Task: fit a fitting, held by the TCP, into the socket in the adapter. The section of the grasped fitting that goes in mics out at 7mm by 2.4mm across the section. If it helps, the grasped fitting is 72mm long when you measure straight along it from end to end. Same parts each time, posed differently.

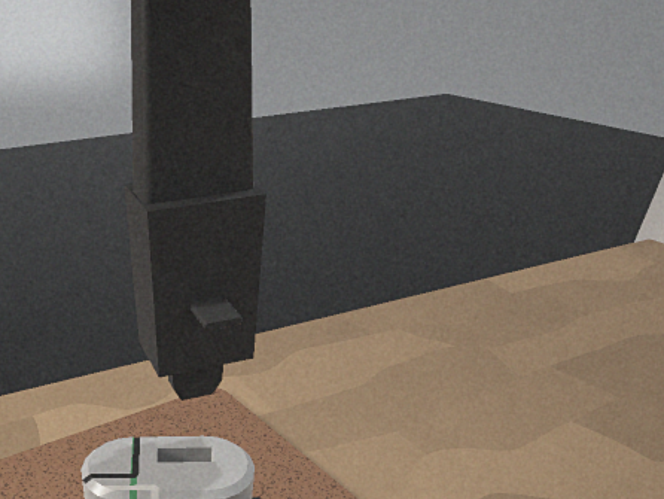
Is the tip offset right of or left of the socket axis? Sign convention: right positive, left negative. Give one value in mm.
+1.4

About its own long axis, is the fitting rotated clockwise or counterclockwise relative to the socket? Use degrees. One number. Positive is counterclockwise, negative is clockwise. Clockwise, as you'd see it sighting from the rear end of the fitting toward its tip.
+17

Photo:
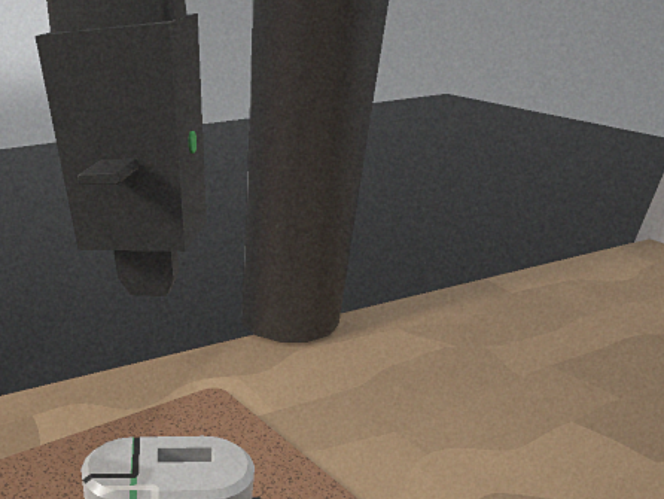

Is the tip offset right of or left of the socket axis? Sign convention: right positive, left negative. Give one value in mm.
-4.3

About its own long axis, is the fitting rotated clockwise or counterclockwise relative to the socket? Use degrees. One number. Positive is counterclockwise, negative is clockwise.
-18

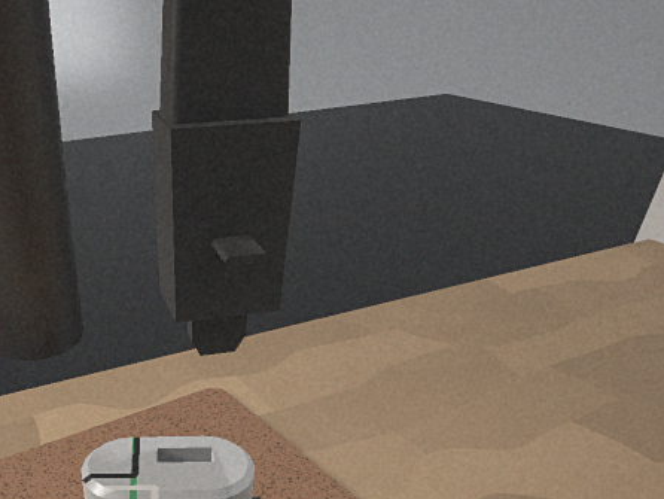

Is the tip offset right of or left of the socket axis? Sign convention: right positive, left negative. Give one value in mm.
+3.9

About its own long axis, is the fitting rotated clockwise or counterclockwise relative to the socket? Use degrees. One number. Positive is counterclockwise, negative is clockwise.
+12

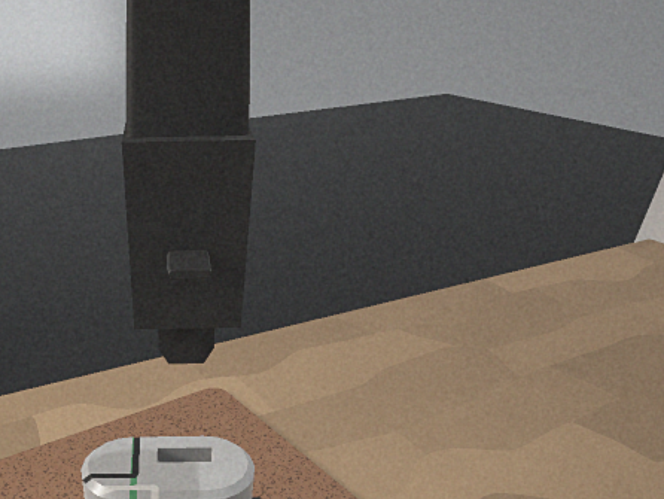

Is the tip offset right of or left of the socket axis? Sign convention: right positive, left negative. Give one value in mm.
0.0

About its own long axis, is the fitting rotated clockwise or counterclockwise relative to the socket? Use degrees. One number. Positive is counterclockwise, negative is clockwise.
0

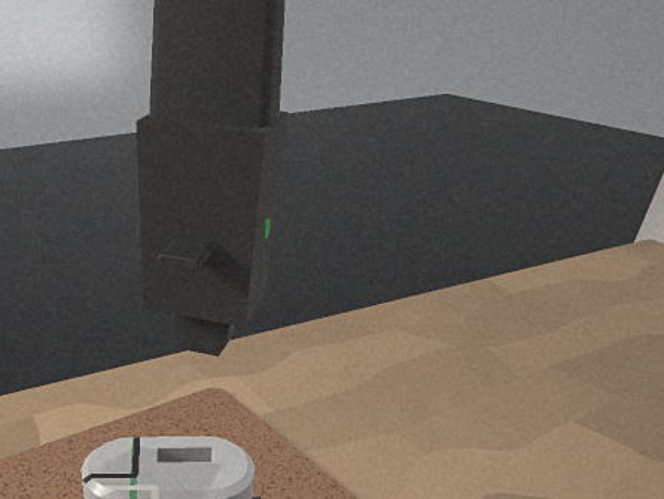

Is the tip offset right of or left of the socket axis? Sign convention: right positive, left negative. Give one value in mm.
+2.3

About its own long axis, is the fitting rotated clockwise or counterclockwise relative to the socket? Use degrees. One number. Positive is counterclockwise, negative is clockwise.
-22
